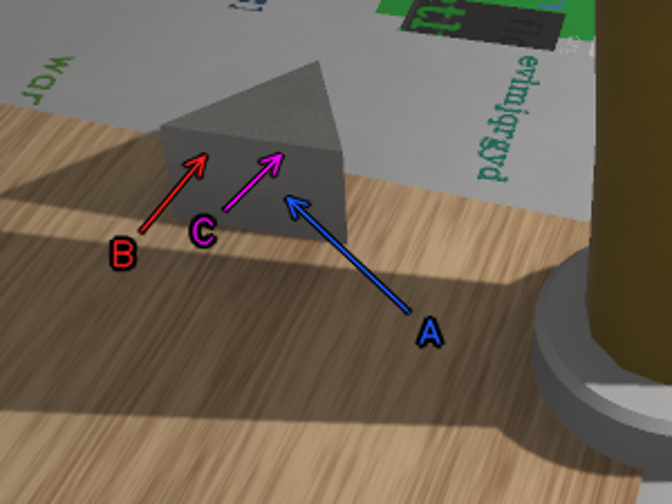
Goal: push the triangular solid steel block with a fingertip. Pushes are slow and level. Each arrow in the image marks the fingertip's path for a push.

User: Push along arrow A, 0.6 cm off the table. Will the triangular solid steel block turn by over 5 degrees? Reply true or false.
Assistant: true
